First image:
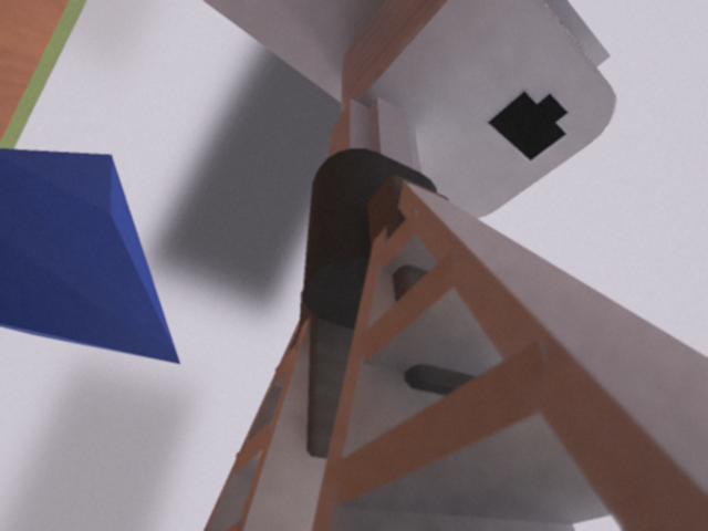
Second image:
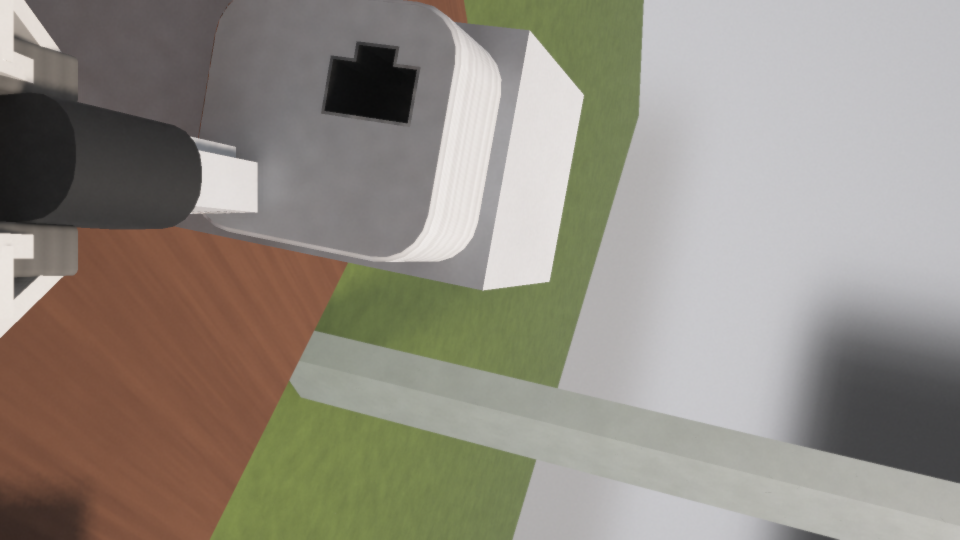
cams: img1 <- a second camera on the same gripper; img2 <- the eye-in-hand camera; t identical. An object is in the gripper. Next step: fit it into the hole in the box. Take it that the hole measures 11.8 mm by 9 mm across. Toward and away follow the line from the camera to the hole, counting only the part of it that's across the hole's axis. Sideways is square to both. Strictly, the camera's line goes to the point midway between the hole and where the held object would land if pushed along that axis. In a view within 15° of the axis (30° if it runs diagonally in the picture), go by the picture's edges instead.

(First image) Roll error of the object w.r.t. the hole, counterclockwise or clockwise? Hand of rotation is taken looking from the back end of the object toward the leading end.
counterclockwise

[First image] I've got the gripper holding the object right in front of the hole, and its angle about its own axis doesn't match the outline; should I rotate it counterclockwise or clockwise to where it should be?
Rotate it 11° clockwise.

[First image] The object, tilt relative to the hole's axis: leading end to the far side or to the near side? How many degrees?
far side, 1 degree

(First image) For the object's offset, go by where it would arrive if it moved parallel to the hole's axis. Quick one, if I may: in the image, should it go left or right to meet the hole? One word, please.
right

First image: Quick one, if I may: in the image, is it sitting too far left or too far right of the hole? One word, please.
left

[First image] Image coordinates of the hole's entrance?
[527, 128]

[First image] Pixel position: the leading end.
[372, 131]

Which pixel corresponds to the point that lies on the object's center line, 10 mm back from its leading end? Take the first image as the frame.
[374, 170]

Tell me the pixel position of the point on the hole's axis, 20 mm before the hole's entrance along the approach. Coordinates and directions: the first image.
[569, 214]

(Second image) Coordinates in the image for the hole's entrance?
[369, 90]

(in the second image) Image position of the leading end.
[221, 188]

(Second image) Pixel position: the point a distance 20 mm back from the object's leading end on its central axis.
[110, 173]

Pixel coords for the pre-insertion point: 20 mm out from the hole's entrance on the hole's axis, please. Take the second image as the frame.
[289, 52]

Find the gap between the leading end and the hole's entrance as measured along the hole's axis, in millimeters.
0.3 mm

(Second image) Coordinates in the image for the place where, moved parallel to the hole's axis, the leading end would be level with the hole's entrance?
[222, 189]

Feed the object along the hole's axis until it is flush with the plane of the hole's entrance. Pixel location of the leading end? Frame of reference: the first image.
[372, 130]

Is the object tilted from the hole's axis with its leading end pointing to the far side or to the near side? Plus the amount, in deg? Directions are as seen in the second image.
near side, 1 degree

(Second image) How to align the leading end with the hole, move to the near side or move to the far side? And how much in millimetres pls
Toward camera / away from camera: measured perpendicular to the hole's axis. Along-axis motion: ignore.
near side, 17.5 mm

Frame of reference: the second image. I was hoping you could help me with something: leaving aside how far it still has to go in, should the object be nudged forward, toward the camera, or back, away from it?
forward
